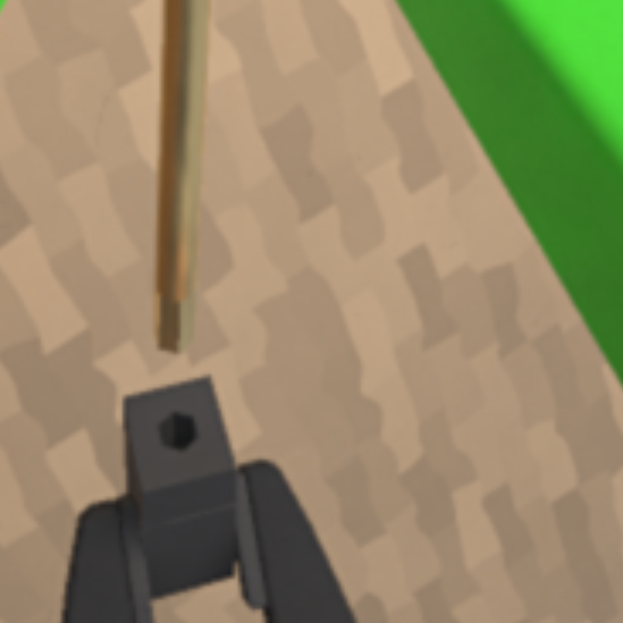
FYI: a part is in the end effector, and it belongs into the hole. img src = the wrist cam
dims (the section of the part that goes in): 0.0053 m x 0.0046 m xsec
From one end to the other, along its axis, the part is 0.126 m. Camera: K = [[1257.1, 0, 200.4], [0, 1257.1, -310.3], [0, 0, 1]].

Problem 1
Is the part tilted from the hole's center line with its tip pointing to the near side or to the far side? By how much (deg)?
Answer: Near side, 1°

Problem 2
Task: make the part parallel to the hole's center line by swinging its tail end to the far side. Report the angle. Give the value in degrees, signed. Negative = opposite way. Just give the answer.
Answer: -1

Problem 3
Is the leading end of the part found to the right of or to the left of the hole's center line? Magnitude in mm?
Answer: Left, 0.5 mm

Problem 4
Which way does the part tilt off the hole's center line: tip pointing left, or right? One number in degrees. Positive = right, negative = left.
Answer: -2

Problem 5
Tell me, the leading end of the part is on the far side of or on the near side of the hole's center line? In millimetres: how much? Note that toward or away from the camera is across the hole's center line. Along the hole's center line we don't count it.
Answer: Far side, 2.4 mm

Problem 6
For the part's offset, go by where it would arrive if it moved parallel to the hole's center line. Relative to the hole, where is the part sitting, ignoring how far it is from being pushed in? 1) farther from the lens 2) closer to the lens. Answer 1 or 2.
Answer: 1

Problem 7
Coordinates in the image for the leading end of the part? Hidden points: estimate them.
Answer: (173, 337)

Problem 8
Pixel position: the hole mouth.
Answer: (178, 431)

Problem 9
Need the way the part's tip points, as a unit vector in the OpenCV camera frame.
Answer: [-0.04, 0.90, 0.43]

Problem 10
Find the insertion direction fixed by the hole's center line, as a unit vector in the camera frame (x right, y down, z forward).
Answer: [0.00, 0.89, 0.45]

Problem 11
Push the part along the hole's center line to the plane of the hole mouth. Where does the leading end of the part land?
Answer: (174, 413)
